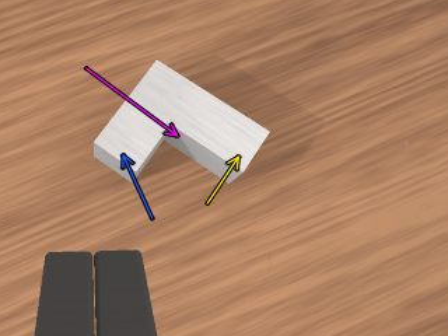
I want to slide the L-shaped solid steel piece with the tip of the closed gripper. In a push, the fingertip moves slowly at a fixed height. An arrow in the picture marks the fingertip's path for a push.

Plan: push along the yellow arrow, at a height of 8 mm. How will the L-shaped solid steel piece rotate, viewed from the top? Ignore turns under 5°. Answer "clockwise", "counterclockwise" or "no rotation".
counterclockwise
